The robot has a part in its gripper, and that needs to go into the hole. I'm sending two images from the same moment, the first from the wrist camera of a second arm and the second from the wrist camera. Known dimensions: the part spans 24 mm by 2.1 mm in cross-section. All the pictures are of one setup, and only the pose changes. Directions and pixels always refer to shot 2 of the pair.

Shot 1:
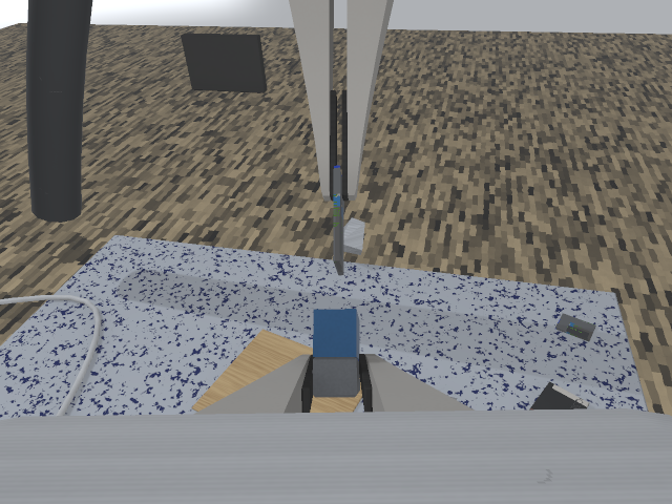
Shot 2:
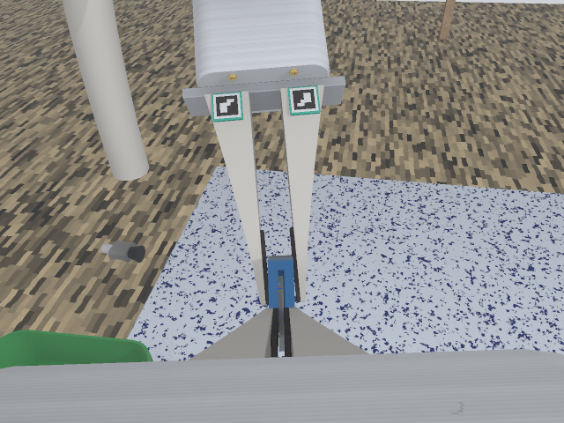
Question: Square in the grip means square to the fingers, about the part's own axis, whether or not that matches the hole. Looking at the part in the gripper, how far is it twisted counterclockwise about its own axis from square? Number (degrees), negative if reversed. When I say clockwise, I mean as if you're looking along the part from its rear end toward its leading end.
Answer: 0
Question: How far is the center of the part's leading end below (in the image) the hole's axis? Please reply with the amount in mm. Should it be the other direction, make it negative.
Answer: 0
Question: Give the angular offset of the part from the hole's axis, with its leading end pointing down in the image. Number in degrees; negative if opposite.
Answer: 0
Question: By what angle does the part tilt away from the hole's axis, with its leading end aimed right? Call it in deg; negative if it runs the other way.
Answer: 0
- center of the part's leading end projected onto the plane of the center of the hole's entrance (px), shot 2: [281, 295]
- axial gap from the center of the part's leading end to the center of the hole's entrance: 16 mm

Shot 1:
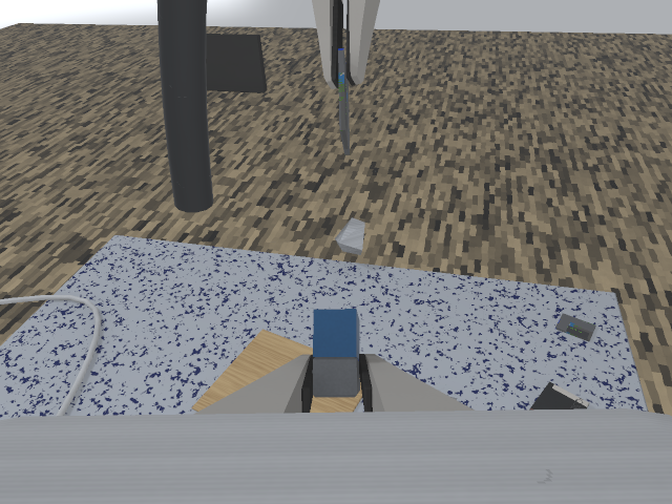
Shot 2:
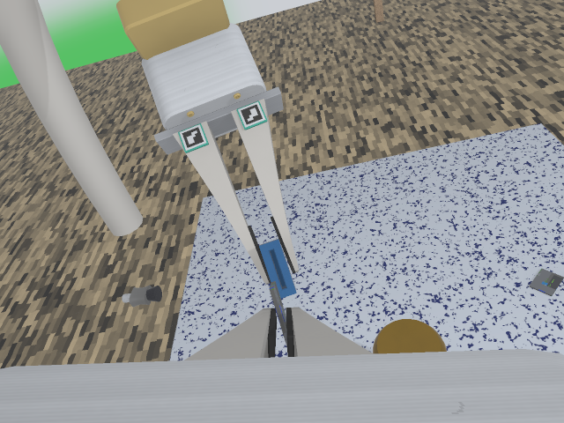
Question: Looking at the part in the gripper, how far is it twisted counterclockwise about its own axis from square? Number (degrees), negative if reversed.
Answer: 16
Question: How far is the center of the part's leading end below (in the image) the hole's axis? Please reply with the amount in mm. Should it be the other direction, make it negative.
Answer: 11
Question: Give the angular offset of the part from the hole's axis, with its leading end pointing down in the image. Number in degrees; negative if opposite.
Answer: 3
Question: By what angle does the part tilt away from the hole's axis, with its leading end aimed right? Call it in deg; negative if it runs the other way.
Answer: 0
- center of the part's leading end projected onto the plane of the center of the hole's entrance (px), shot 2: [281, 287]
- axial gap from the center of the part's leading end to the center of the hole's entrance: 66 mm

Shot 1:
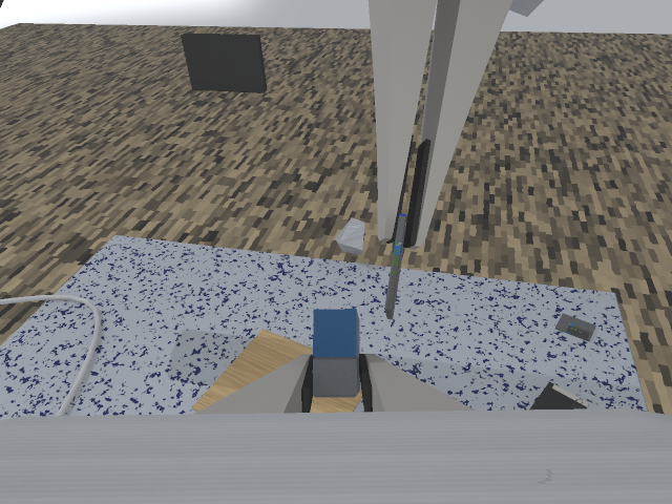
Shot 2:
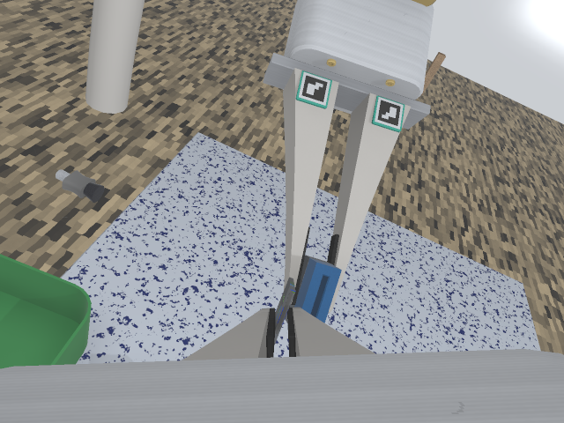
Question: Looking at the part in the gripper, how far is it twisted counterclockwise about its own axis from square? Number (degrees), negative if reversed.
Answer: -23
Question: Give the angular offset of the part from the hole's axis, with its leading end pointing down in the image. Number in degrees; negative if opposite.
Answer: 2
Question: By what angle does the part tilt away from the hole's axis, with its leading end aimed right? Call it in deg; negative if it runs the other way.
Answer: 10
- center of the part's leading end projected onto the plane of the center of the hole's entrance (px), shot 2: [281, 302]
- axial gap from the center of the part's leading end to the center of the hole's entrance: 1 mm

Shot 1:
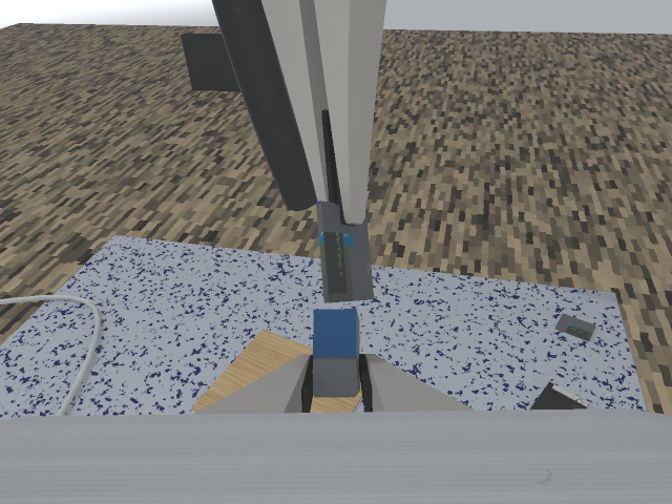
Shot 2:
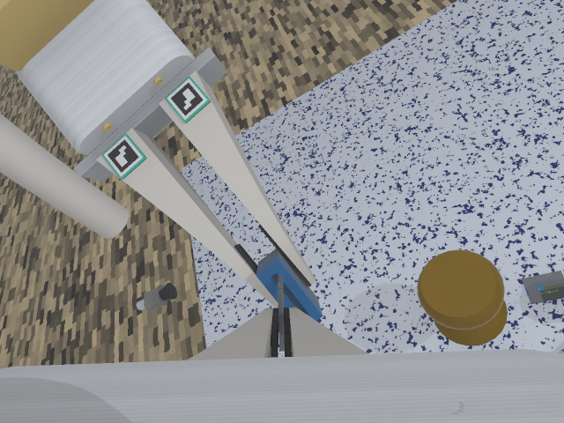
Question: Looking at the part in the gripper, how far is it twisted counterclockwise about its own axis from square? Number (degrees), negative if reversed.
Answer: 0
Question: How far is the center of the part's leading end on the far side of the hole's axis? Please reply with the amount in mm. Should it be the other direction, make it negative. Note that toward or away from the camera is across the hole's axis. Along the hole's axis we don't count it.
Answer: 1
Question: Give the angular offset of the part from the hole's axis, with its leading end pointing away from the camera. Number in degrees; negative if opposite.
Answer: 9
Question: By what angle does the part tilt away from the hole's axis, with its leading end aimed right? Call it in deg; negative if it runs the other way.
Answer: 0
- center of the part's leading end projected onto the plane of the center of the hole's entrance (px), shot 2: [281, 298]
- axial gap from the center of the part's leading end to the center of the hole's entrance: 4 mm

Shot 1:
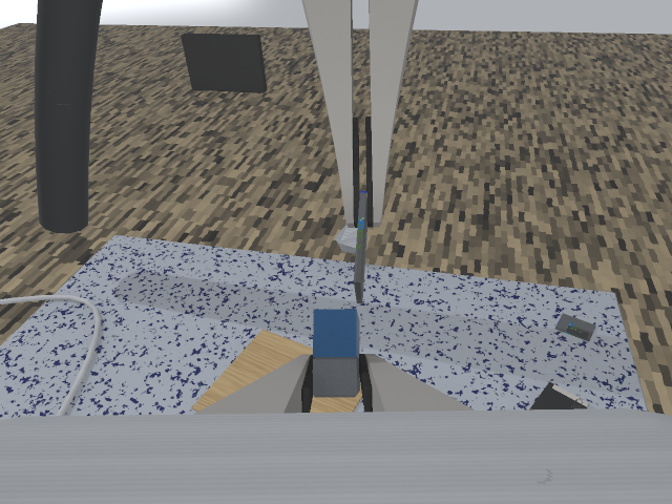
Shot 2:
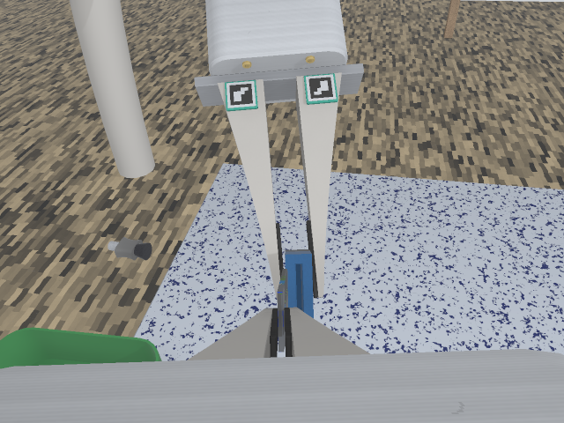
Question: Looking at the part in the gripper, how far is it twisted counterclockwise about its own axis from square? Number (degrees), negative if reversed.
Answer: 0
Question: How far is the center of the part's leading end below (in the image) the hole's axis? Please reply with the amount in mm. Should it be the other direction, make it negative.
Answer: 0
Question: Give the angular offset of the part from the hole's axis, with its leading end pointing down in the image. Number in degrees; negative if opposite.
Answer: -9
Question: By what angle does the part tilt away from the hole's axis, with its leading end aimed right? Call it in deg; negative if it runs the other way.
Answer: 4
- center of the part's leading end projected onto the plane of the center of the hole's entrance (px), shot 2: [285, 291]
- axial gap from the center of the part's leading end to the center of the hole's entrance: 7 mm

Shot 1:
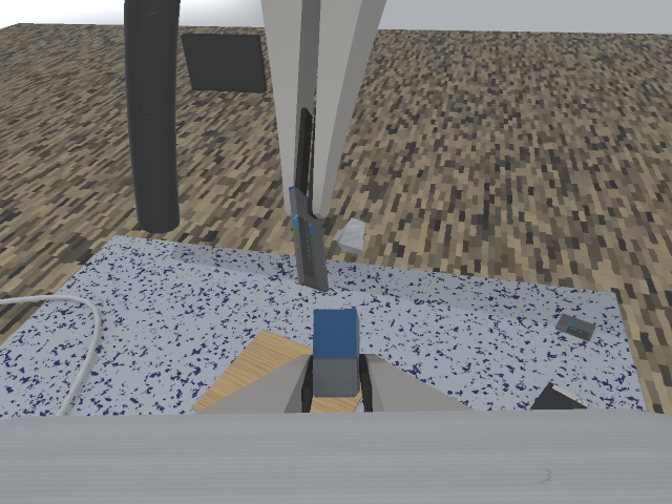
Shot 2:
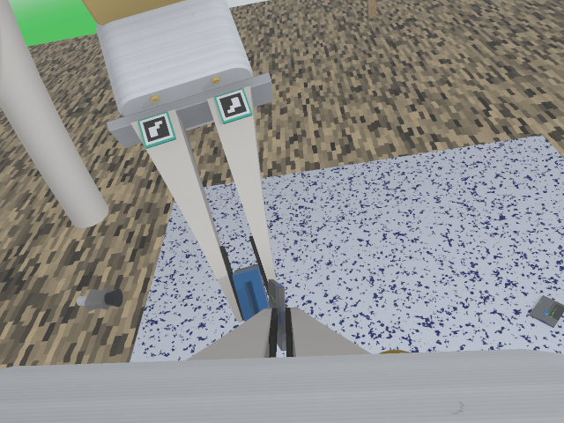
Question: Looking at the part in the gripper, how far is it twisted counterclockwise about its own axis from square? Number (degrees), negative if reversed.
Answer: 0
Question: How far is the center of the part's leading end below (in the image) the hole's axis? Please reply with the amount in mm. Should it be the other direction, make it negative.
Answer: -3
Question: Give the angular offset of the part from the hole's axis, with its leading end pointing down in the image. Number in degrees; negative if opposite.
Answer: 2
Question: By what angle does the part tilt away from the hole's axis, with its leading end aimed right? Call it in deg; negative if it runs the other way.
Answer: -7
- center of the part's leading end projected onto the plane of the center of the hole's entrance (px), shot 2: [270, 301]
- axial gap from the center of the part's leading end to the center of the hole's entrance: 9 mm
